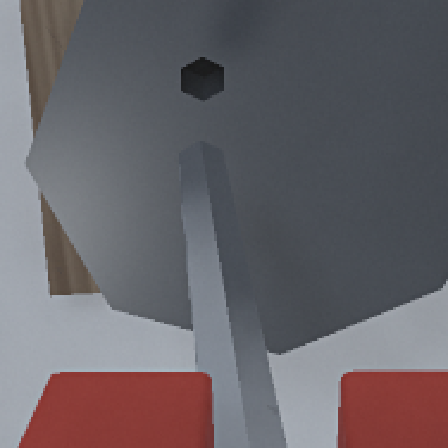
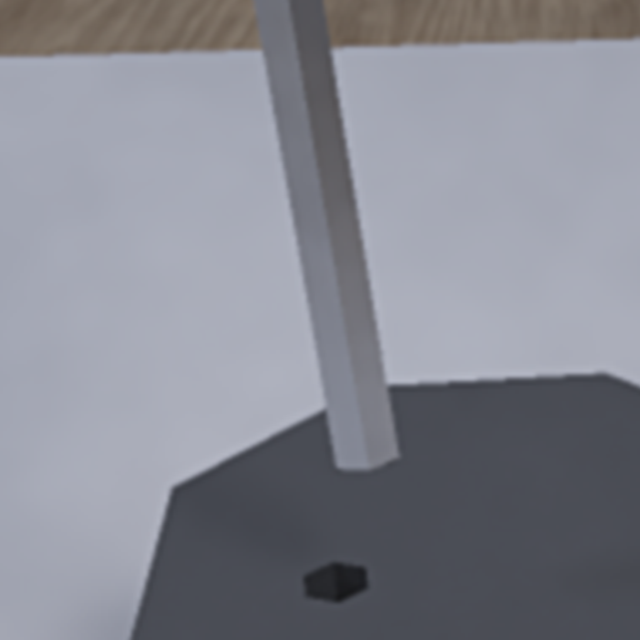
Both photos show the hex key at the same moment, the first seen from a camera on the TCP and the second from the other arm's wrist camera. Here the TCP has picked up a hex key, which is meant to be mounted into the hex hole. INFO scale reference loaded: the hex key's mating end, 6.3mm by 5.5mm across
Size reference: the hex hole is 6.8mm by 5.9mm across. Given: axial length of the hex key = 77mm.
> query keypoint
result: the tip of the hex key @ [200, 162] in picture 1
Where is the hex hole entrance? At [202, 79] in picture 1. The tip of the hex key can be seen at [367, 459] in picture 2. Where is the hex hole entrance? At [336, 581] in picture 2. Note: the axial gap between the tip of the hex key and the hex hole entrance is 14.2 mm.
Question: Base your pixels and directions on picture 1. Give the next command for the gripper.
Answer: Tilt the hex key's back end 4° left and 7° farther from the camera, pivoting on its tip. Move the hex key 5 mm closer to the camera. Then push it straight in.
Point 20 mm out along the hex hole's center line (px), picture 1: [201, 154]
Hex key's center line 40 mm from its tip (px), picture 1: [231, 362]
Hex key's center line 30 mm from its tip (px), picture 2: [311, 133]
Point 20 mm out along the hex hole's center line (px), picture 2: [316, 393]
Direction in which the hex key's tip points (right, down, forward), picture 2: [0.11, 0.95, 0.31]
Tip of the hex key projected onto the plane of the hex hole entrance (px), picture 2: [379, 591]
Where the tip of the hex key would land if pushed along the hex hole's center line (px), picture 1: [201, 109]
